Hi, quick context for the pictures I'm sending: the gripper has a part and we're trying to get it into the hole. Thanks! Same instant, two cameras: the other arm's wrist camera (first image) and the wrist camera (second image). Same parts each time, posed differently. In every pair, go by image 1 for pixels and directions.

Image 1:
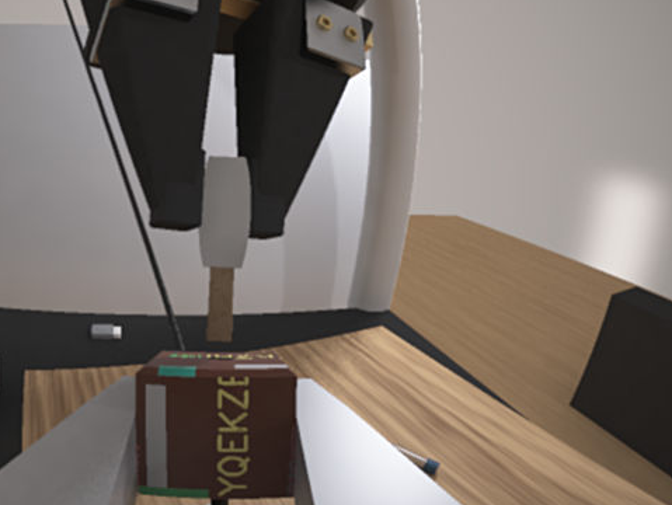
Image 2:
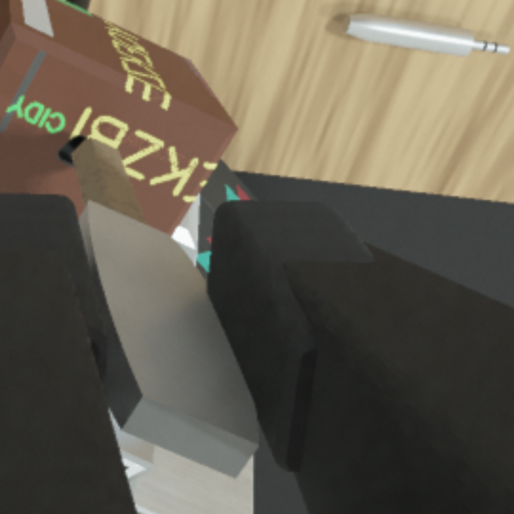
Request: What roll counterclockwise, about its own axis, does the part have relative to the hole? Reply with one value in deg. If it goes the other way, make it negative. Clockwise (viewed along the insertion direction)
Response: 1
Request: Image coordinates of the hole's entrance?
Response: (219, 358)

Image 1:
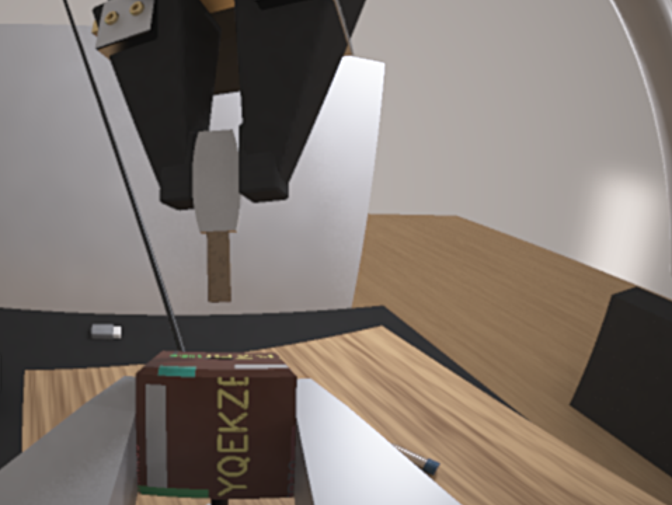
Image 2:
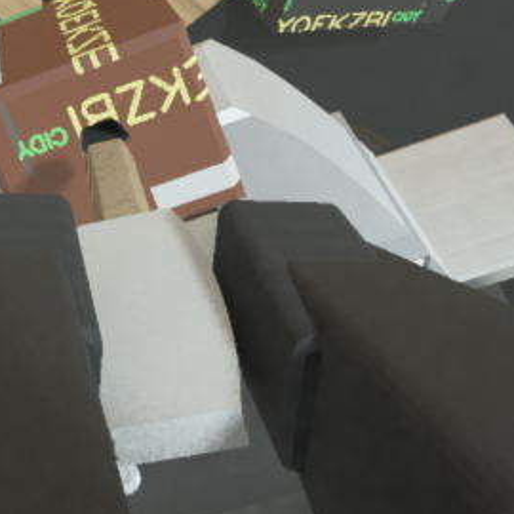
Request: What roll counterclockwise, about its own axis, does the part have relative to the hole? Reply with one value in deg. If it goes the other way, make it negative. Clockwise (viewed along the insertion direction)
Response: -7
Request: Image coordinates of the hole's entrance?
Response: (219, 358)

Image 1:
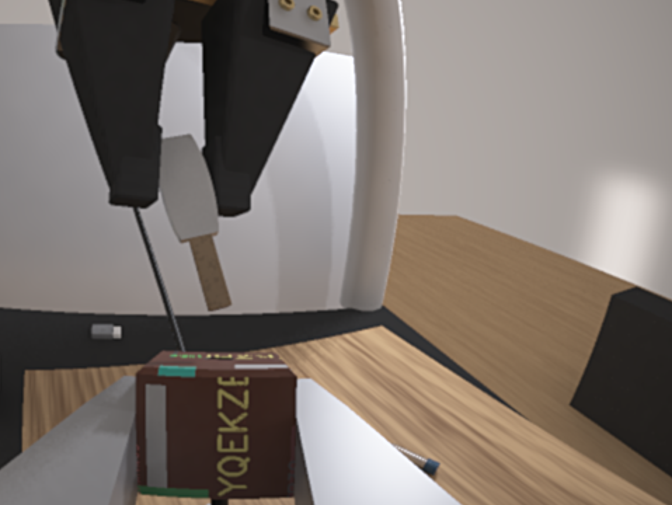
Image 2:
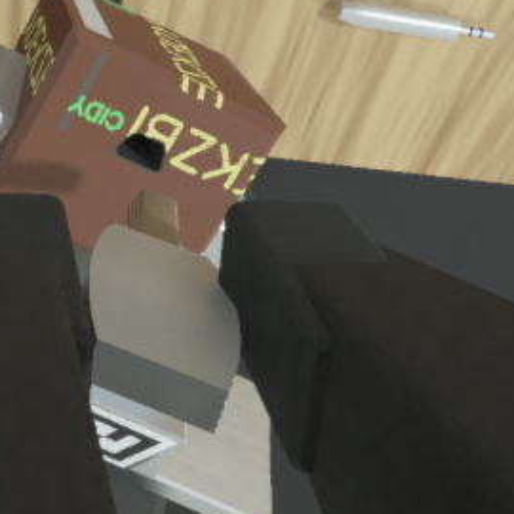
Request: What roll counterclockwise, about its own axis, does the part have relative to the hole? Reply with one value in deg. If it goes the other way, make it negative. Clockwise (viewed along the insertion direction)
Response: 11
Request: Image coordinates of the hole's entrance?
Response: (219, 358)

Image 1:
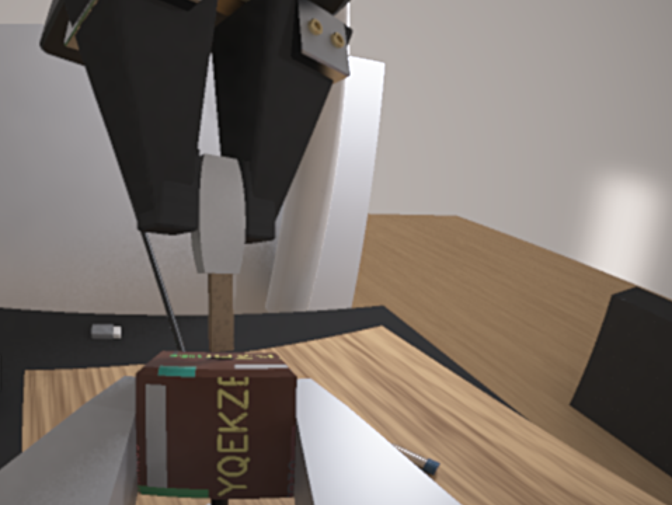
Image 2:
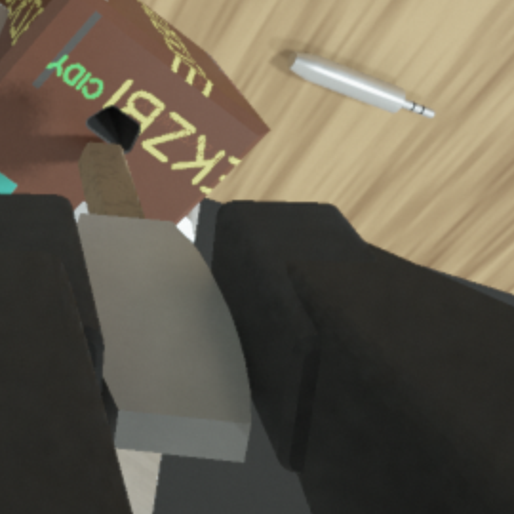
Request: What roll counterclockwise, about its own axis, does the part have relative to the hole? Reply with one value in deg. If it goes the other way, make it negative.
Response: 34
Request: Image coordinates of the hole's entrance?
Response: (219, 358)
